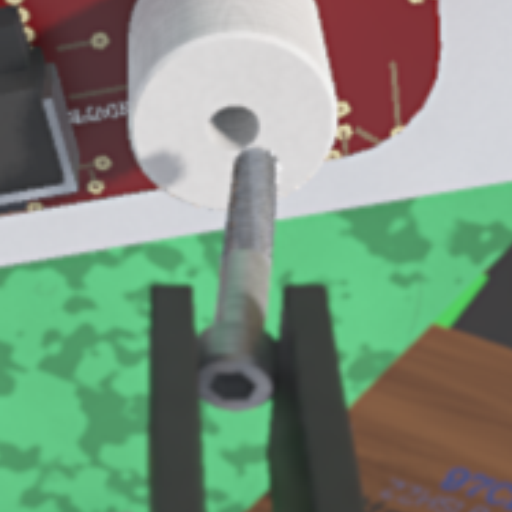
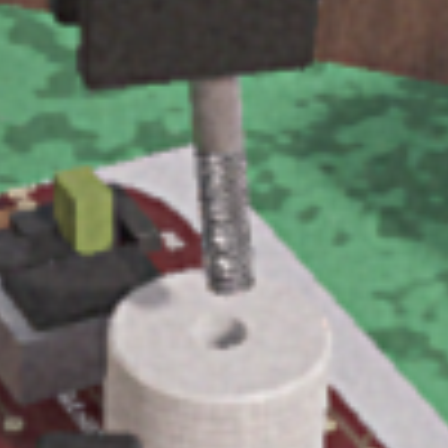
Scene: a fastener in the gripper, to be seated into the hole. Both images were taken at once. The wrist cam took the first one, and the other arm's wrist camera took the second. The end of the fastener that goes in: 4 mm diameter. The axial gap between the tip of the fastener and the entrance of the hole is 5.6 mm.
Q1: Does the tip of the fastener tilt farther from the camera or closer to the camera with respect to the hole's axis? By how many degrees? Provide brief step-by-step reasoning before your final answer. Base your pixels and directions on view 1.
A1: If it were straight, the fastener would be seen about 34° from end-on
It's seen about 39° from end-on
Its rear end leans 39 - 34 = 5° farther from the camera, so its tip points closer to the camera
So: closer, 5 degrees

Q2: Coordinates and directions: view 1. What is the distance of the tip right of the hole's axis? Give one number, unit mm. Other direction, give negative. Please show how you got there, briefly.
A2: Tip at [256, 164], hole at [233, 128]
Gap along the axis ≈ 5.6 mm
Pushed straight in, it lands at [252, 127]
Its miss has a component of 18.6 px right
Scale that way ≈ 11.74 px/mm
Offset = 18.6 / 11.74 = 1.6 mm
So: 1.6

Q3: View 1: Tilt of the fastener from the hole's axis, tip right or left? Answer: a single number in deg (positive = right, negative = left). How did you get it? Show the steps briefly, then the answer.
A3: Tip at [256, 164]
20 mm back along its center line: [237, 338]
If it were straight, that would be at [276, 321]
The difference has a component of 40.4 px left
At about 13.89 px/mm, that's 40.4 / 13.89 = 2.9 mm
Its rear end leans asin(2.9 / 20) = 8° that way, so its tip points right
So: 8
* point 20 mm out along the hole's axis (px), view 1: [248, 273]
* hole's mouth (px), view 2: [220, 331]
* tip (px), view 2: [230, 285]
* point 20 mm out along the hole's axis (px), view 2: [234, 116]
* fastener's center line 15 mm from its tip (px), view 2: [215, 111]
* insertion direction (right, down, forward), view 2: [-0.02, 0.74, 0.67]
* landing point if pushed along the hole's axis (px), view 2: [226, 343]
